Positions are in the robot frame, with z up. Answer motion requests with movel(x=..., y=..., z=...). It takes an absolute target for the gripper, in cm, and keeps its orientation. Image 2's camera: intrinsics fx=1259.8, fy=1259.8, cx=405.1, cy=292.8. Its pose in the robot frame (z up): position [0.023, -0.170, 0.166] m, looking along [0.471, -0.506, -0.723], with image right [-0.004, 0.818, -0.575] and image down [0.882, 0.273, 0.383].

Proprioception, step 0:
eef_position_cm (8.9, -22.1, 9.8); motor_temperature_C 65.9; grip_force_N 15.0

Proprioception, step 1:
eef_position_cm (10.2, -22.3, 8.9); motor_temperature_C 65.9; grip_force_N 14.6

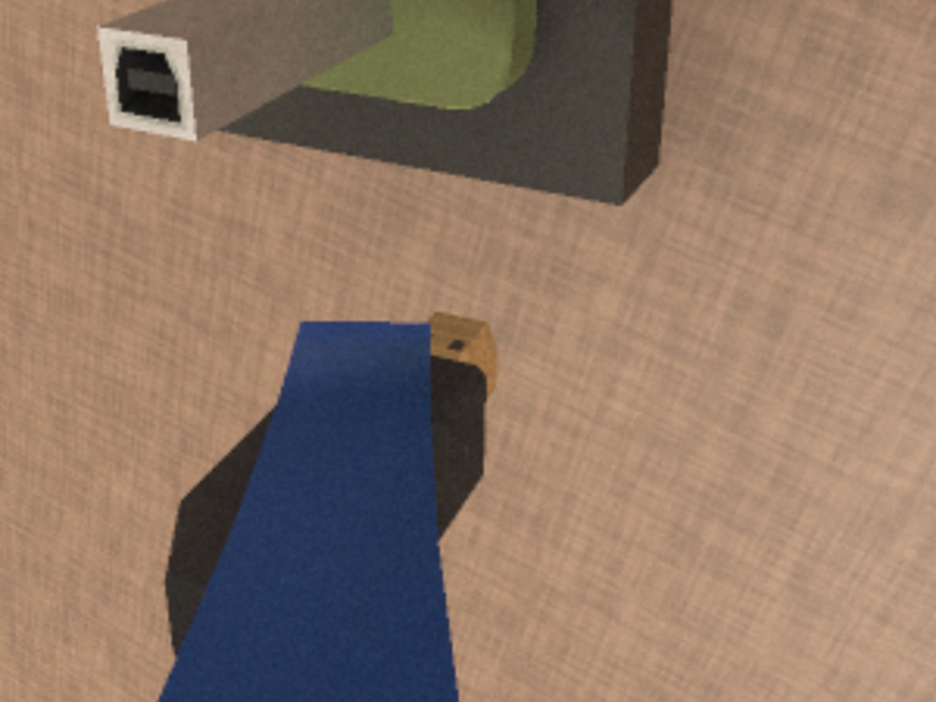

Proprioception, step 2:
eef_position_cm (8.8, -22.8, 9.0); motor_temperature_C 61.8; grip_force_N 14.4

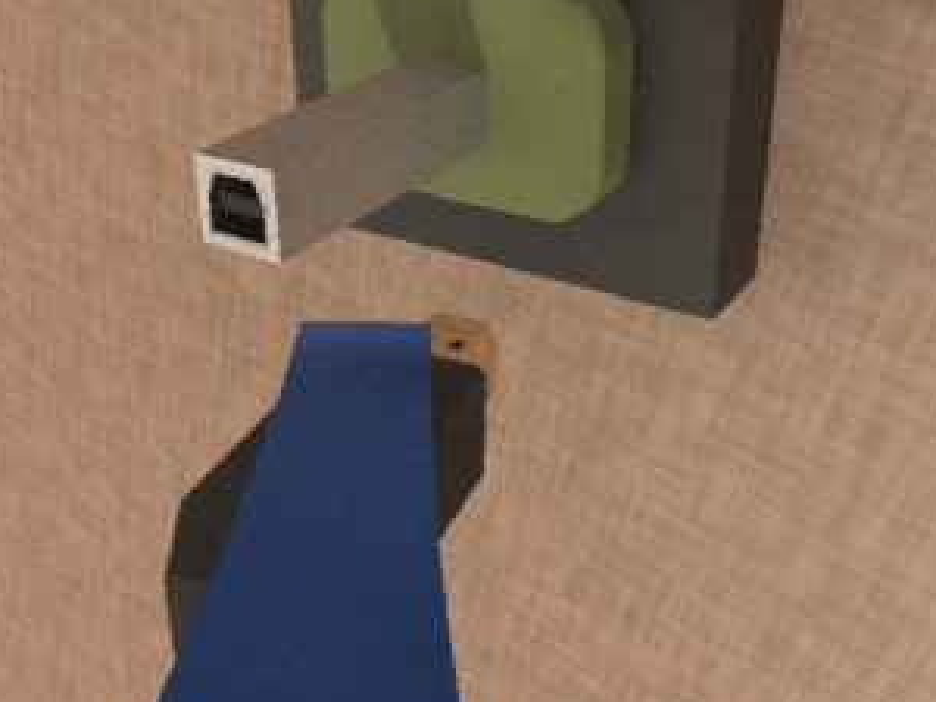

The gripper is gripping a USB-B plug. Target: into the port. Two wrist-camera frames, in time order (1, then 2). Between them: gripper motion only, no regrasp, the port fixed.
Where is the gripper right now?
(8.8, -22.8, 9.0)

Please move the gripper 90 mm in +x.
movel(x=17.8, y=-22.8, z=9.0)

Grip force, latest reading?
14.4 N

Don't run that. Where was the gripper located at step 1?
(10.2, -22.3, 8.9)
